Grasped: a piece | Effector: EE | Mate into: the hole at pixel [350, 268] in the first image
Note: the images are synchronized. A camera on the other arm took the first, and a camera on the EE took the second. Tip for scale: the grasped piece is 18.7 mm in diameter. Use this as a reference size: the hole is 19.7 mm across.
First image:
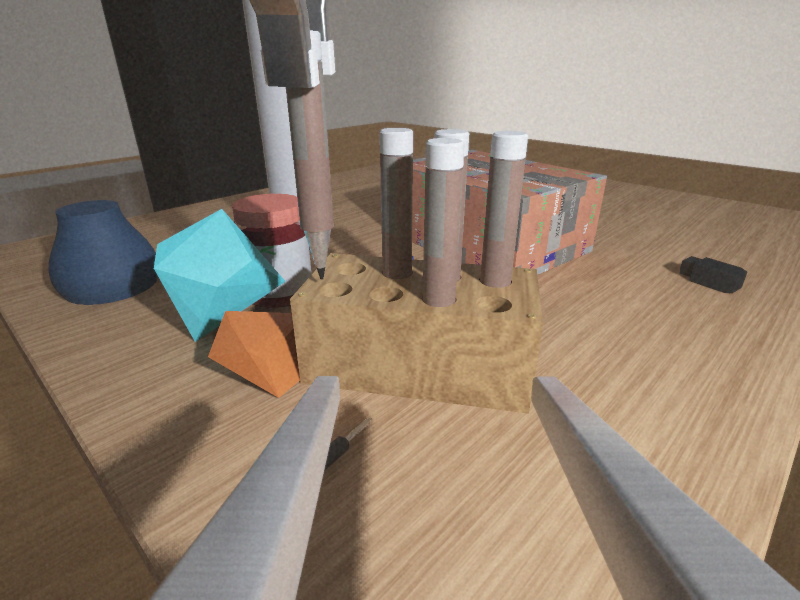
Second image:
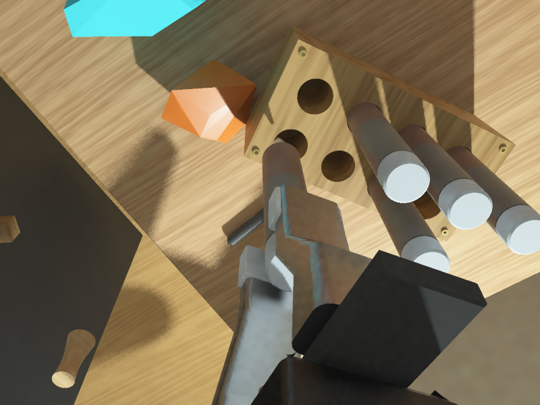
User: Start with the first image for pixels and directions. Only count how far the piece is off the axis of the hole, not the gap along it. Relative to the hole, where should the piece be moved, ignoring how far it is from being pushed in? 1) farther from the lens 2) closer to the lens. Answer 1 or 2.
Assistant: 1
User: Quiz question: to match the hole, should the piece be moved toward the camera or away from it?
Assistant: Away from it
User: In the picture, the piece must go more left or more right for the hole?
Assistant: More right
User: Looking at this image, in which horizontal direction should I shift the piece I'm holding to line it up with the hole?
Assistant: To the right.
